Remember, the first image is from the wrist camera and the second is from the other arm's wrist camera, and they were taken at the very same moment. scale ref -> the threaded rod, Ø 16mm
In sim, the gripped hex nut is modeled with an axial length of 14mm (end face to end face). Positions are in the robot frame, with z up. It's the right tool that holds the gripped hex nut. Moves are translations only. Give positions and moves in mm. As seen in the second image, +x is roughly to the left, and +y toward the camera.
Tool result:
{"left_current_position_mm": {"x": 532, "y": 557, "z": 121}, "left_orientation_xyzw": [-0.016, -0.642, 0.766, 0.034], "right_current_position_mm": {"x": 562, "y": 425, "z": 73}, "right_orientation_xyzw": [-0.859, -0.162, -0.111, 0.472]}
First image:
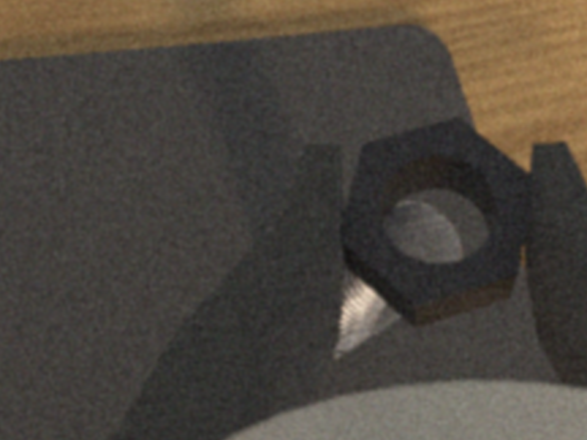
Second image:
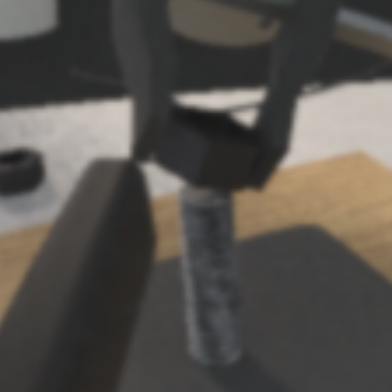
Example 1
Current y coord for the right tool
425 mm
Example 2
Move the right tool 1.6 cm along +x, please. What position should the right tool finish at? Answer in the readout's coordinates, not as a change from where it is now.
{"x": 578, "y": 425, "z": 73}
